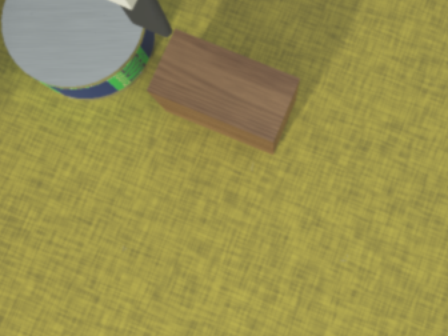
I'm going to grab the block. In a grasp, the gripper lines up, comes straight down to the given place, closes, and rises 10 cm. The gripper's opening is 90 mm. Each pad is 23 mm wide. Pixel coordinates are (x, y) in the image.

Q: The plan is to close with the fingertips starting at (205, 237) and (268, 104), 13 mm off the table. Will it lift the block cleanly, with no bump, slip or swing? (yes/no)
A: no
